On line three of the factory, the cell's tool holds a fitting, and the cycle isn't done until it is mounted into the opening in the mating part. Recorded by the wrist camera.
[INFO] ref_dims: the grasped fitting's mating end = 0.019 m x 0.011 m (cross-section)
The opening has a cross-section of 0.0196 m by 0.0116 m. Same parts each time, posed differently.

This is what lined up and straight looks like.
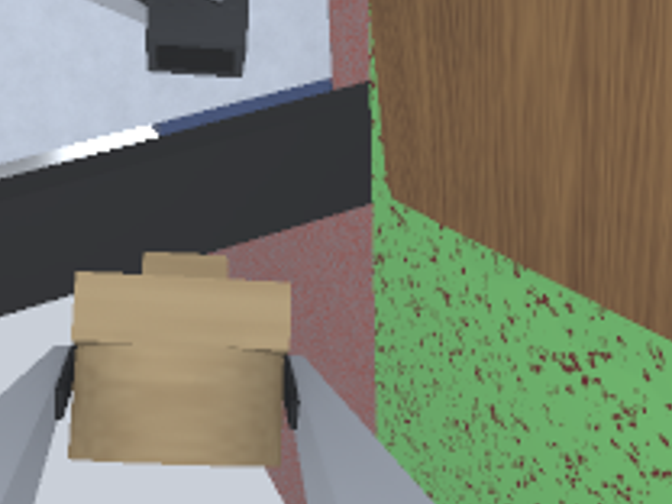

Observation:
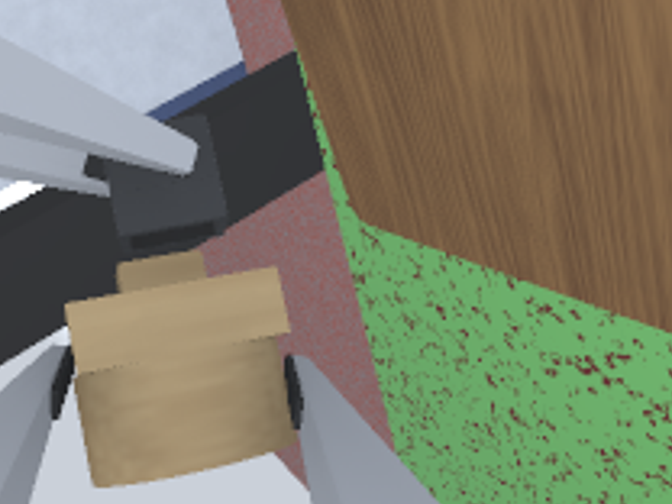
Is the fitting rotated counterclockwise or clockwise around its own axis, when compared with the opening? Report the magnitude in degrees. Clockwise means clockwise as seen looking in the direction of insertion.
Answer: Clockwise, 6.5 degrees
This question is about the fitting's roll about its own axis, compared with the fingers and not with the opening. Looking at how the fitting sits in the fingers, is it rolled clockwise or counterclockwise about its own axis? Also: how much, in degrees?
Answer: Clockwise, 7.8 degrees
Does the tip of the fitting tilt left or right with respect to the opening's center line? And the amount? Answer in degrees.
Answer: Right, 0.3 degrees
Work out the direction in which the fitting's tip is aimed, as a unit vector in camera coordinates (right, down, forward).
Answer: [-0.20, -0.98, 0.08]
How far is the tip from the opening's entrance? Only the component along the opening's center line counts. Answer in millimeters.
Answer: 3.7 mm

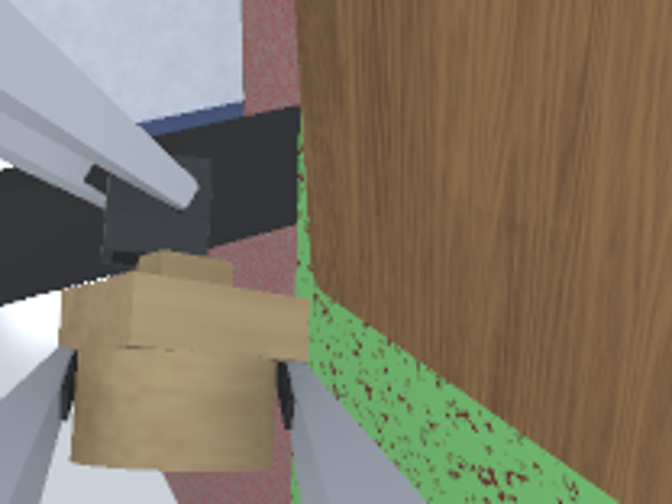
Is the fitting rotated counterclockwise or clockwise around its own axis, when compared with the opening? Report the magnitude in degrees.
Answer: Clockwise, 23.4 degrees
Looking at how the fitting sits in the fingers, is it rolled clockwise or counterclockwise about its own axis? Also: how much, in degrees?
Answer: Clockwise, 30.8 degrees
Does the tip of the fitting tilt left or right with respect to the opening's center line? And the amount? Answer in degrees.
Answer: Right, 0.4 degrees
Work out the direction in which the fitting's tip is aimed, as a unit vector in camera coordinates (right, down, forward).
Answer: [0.05, -0.99, 0.14]
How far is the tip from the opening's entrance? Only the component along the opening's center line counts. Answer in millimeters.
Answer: 0.7 mm

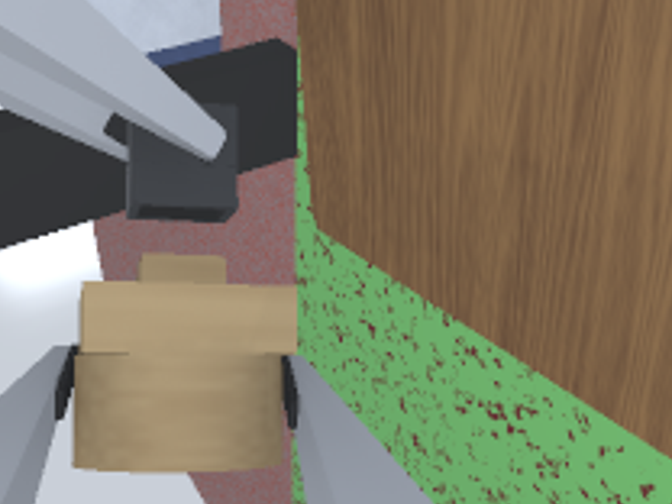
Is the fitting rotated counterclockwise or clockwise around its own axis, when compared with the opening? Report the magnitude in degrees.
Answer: 0.0 degrees
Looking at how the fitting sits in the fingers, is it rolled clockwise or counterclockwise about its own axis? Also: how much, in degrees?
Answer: Clockwise, 8.6 degrees
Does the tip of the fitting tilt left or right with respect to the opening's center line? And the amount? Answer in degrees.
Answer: Right, 0.1 degrees
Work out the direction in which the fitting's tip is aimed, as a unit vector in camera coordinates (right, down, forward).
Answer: [0.00, -0.99, 0.12]
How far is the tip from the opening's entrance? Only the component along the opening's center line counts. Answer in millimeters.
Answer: 10.6 mm

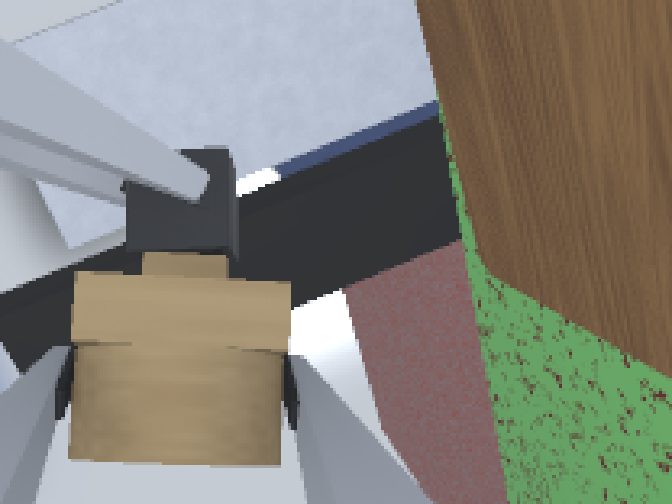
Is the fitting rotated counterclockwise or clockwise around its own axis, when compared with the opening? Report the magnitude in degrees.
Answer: Clockwise, 11.8 degrees
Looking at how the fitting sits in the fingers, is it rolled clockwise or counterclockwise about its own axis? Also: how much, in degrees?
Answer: 0.0 degrees
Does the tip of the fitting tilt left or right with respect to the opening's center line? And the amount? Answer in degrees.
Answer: Right, 3.0 degrees
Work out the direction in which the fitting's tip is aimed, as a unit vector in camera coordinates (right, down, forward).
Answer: [0.04, -0.98, 0.19]
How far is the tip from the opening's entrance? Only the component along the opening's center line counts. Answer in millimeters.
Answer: 0.8 mm

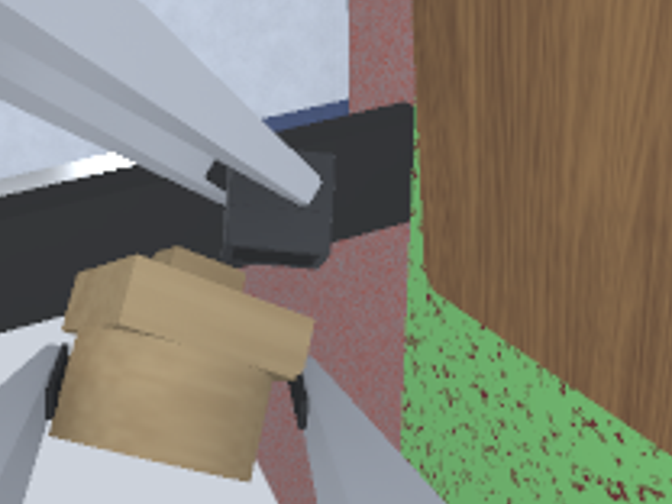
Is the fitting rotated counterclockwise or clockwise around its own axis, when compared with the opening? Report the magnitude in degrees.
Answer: Clockwise, 26.5 degrees
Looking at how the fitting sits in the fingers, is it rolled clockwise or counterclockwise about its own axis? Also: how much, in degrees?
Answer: Clockwise, 26.5 degrees
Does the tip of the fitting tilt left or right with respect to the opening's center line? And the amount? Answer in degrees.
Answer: Right, 8.8 degrees
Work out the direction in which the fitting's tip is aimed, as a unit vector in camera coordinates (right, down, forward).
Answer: [0.22, -0.95, 0.21]
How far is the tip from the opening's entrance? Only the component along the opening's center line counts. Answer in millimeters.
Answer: 2.7 mm

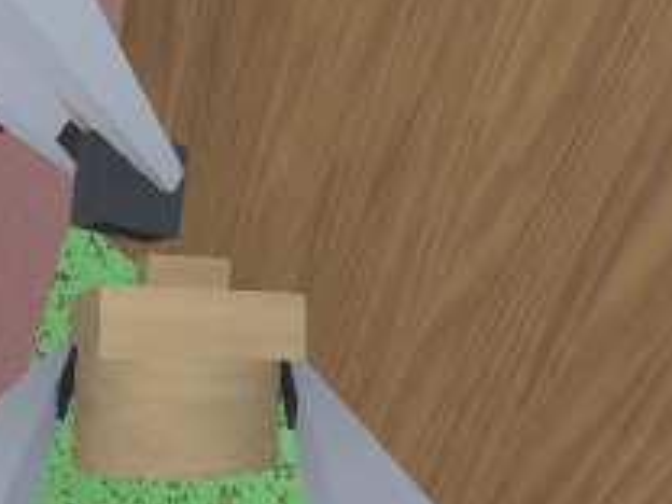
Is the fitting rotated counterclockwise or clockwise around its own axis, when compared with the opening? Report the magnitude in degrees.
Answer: Counterclockwise, 16.9 degrees
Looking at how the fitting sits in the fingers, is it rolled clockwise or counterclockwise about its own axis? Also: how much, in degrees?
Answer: Clockwise, 17.6 degrees
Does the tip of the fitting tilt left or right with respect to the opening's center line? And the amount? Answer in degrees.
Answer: Left, 4.5 degrees
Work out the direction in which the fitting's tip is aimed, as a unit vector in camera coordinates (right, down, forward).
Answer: [0.01, -1.00, 0.07]
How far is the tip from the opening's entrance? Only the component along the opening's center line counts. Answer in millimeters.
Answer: 9.0 mm

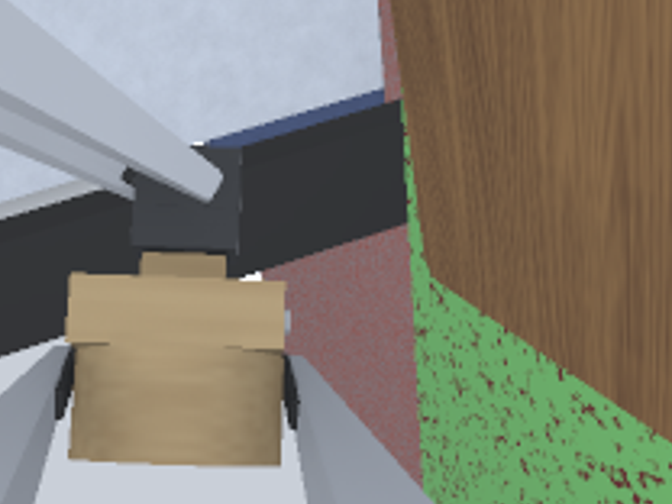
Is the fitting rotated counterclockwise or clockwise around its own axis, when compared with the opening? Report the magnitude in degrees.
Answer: 0.0 degrees
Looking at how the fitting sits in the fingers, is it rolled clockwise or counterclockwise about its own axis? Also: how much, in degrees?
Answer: Counterclockwise, 4.5 degrees
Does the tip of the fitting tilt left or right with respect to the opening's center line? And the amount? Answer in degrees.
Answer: 0.0 degrees
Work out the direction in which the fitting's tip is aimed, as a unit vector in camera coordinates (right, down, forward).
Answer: [0.04, -0.98, 0.19]
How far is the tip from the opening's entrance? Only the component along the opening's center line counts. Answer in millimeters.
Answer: 0.8 mm
